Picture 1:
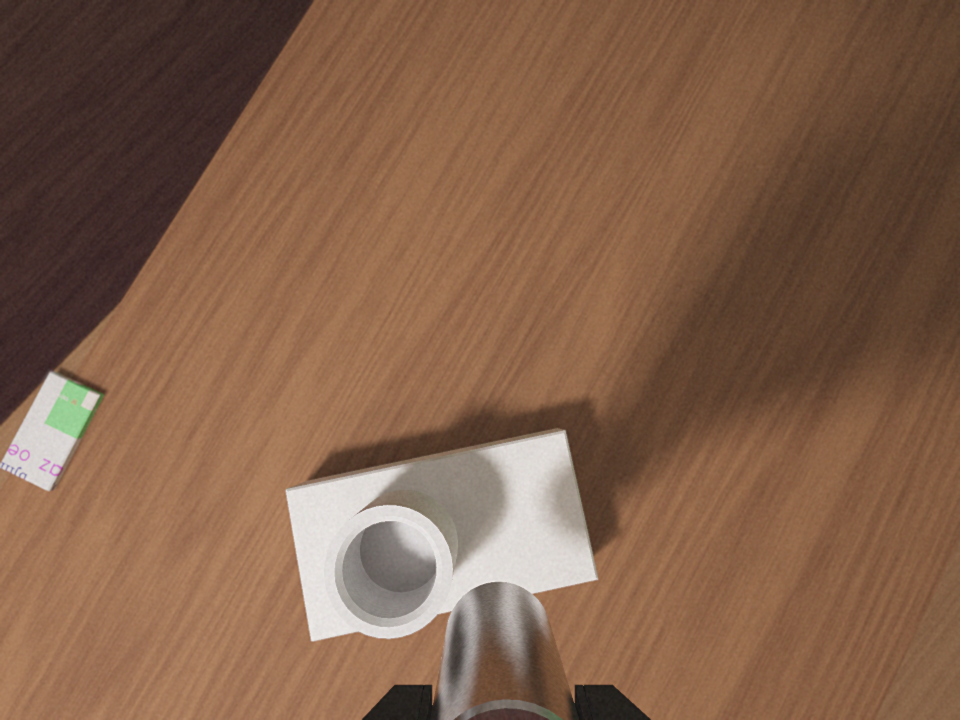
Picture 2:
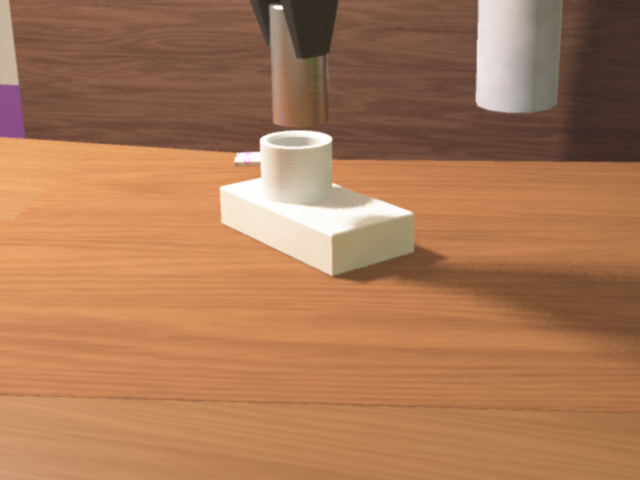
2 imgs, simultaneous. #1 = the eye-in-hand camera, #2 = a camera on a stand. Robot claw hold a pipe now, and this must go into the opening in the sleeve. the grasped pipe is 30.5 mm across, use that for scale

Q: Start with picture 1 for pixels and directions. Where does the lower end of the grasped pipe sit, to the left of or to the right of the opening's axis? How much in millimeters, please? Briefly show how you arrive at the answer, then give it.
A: Tip at x=498, y=636, opening at x=388, y=571
Gap along the axis ≈ 19.8 mm
Pushed straight in, it lands at x=497, y=609
Its miss has a component of 114.8 px right
Scale that way ≈ 3.07 px/mm
Offset = 114.8 / 3.07 = 37.4 mm
Answer: right, 37.4 mm

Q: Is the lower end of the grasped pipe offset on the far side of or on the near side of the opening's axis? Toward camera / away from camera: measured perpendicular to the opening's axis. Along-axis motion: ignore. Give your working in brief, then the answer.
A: Picture 1: tip at x=498, y=636, opening at x=388, y=571
Picture 2: tip at x=300, y=120, opening at x=296, y=139
Let g be the gap along the axis, d the offset away from picture 1's camera, and s the offset to the right in picture 1
s ≈ 37.4 mm
In picture 1 it looks -0.8 mm out along the axis: 0.33 g + 0.9 d - 0.29 s = -0.8
In picture 2 it looks 10.1 mm out along the axis: 0.97 g - 0.04 d - 0.24 s = 10.1
Solving: g = 19.8 mm, d = 3.9 mm
Answer: far side
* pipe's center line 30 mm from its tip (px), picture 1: x=502, y=693
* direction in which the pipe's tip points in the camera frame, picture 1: [0.00, 0.09, 1.00]
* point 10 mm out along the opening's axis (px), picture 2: x=295, y=122
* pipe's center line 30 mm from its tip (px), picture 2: x=299, y=65
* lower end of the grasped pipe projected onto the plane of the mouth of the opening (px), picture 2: x=301, y=156
